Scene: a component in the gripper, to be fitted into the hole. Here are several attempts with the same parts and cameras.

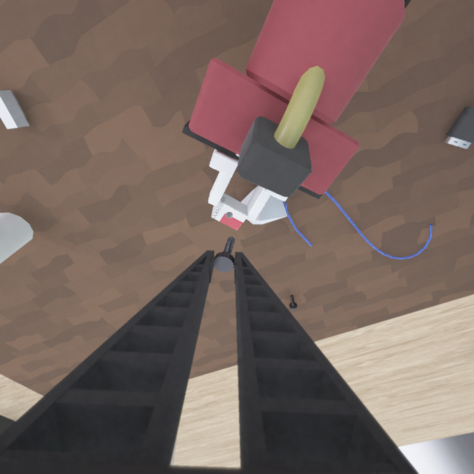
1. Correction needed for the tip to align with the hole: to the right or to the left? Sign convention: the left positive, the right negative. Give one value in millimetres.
+3
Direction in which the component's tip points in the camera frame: [0.18, -0.56, 0.81]

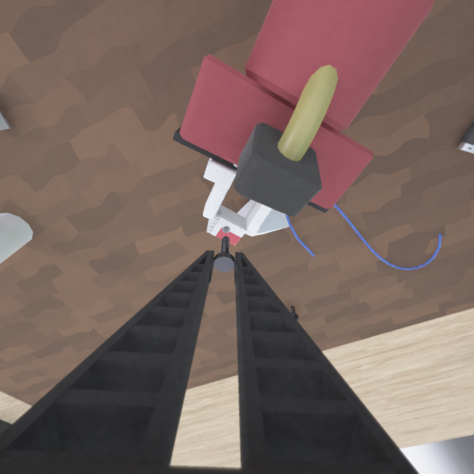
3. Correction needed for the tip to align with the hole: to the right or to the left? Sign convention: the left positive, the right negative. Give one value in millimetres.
0
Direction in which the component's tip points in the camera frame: [0.01, -0.58, 0.82]

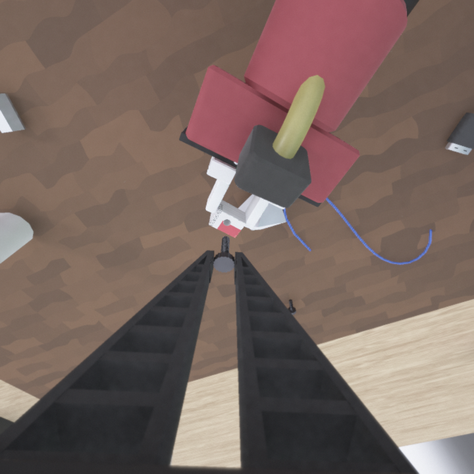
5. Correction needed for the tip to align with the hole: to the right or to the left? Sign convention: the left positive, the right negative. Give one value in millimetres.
0
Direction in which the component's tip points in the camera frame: [0.01, -0.58, 0.82]

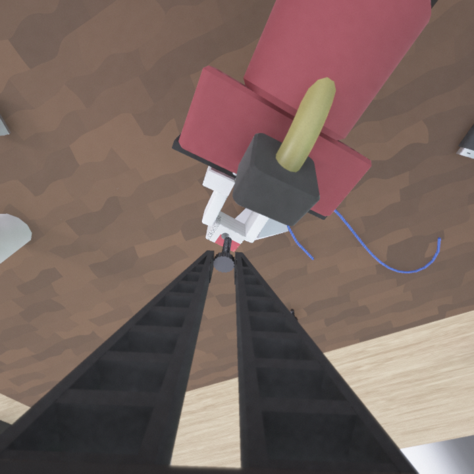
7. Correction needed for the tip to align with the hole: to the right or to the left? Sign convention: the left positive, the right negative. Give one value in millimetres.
+2
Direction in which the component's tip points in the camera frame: [0.08, -0.55, 0.83]

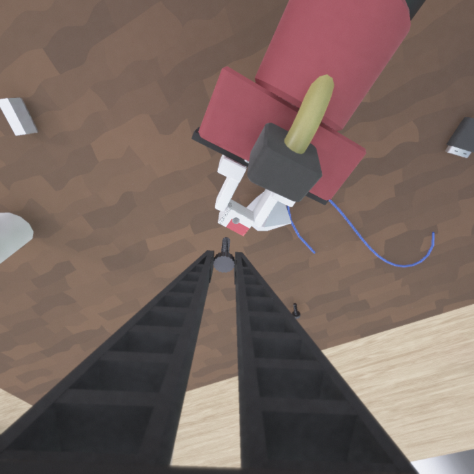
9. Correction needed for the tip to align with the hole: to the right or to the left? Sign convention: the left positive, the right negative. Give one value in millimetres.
-7
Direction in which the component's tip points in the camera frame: [0.02, -0.54, 0.84]

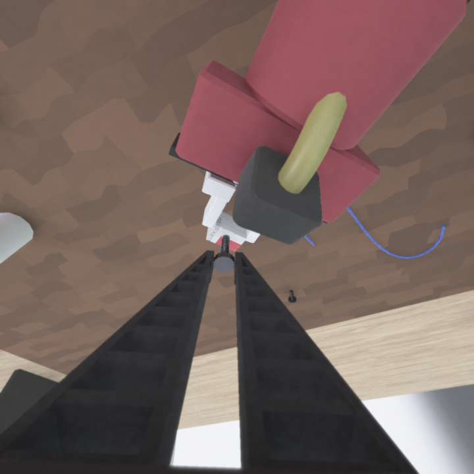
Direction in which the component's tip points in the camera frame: [0.01, -0.58, 0.82]

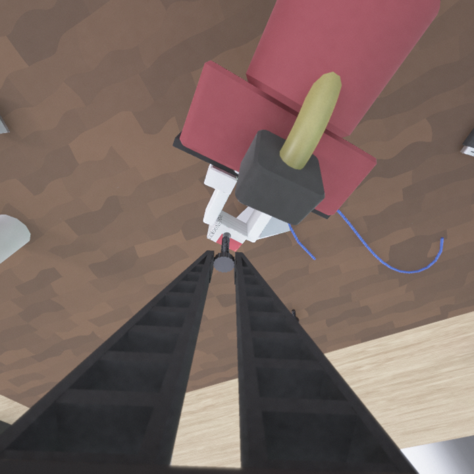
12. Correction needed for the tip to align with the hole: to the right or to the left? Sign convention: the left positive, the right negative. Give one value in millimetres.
-1
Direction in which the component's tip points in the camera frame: [0.01, -0.58, 0.82]

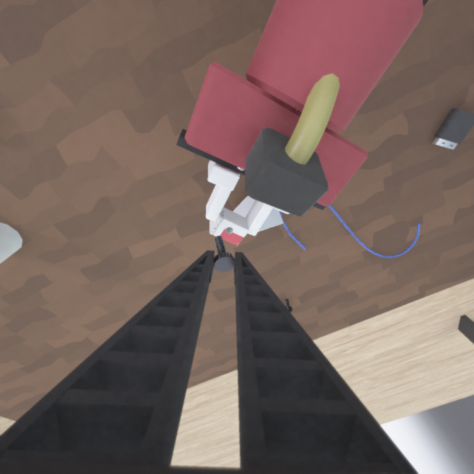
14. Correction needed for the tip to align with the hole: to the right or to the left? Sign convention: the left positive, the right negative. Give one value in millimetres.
-9
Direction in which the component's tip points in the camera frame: [-0.19, -0.59, 0.78]
